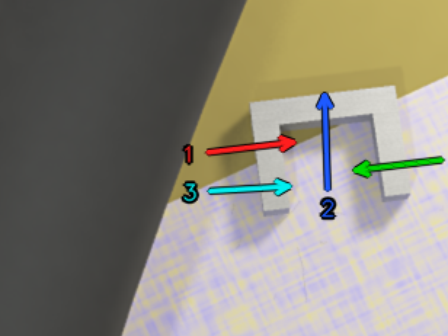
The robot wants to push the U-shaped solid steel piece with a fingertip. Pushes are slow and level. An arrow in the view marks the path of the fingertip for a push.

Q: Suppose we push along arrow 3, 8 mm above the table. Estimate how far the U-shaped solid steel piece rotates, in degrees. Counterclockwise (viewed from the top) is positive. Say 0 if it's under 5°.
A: 15

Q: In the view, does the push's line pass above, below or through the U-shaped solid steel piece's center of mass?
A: Below it

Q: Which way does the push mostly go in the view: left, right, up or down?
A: right

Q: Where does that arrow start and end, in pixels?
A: From [210, 191] to [288, 186]
